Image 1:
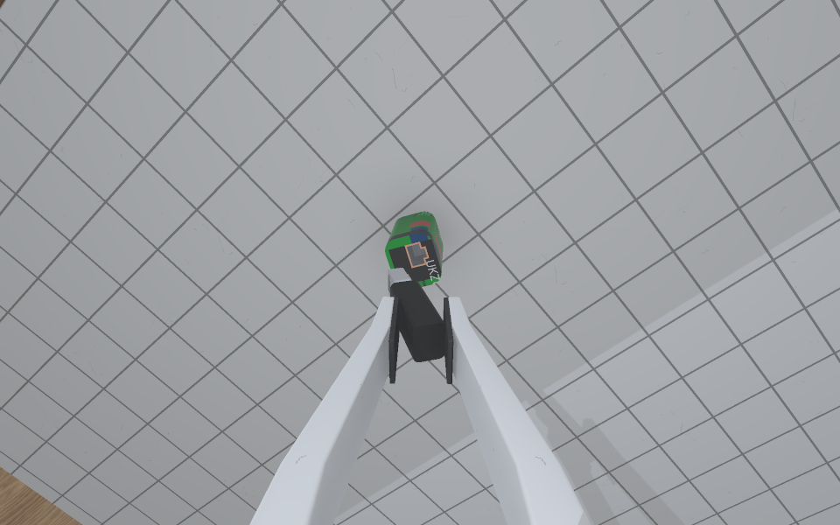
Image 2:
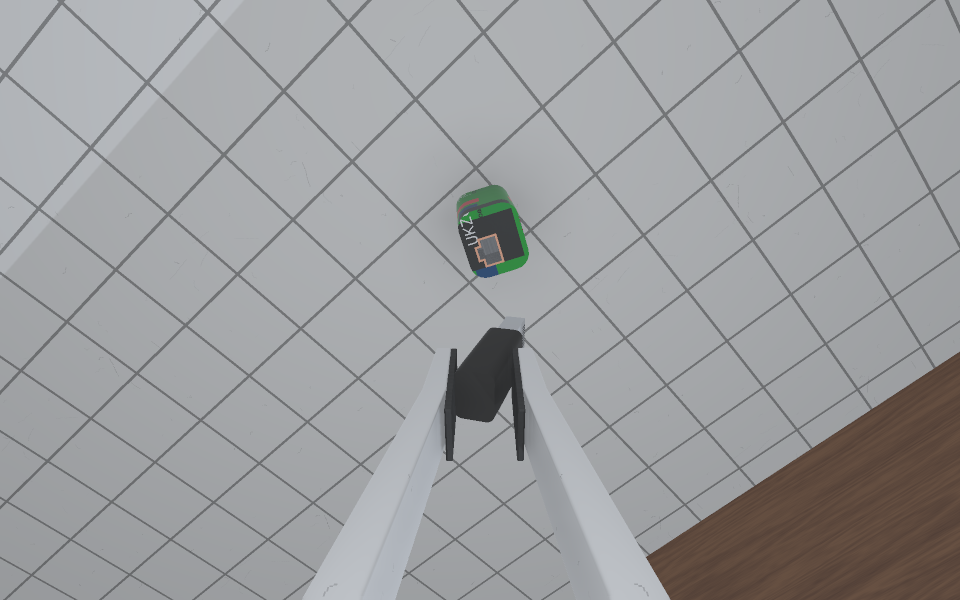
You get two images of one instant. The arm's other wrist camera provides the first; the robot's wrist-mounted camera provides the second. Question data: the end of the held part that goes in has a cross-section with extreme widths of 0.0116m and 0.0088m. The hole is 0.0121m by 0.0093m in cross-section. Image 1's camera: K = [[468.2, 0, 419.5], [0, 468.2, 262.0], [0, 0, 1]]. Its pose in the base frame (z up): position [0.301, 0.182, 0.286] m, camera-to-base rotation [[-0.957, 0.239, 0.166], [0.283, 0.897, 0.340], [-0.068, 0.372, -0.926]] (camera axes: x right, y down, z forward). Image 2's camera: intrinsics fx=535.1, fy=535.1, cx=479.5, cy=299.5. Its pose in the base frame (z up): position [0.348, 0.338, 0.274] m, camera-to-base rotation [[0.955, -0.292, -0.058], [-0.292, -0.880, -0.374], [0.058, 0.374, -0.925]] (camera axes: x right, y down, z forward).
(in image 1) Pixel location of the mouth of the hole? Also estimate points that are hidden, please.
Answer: (415, 255)

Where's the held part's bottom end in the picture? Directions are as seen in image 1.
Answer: (395, 280)

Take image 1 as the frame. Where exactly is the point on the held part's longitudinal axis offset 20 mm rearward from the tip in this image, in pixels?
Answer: (407, 303)

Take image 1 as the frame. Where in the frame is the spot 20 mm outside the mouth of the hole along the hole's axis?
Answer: (412, 268)

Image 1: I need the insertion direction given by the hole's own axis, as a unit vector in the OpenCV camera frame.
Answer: [0.07, -0.37, 0.93]

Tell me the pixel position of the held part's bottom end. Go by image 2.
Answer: (515, 332)

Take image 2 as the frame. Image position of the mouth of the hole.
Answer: (490, 250)

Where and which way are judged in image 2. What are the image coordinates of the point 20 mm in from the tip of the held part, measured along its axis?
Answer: (500, 355)

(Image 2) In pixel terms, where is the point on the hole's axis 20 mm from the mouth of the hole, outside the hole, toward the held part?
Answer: (494, 264)

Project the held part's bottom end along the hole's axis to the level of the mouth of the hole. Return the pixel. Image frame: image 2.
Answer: (499, 274)

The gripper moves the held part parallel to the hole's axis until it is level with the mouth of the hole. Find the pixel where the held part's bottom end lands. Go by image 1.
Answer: (408, 235)

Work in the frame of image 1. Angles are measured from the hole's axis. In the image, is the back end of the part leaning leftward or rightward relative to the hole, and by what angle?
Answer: Rightward, 20.8°

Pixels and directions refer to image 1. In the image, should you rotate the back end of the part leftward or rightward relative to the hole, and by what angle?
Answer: Leftward, 20.8°

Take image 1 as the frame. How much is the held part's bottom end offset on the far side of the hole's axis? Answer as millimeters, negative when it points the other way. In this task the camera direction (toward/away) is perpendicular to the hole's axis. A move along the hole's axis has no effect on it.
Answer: -10.4

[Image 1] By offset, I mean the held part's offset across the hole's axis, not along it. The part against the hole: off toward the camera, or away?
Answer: toward the camera

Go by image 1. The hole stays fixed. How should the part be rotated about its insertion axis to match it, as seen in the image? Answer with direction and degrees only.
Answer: counterclockwise 16.6 degrees

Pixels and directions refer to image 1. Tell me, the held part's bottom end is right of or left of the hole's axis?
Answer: left

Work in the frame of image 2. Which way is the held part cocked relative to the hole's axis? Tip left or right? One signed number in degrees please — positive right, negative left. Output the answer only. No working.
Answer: +19.1

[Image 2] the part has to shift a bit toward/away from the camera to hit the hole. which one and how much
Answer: toward, 12.3 mm

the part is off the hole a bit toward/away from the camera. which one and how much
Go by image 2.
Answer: away, 12.3 mm
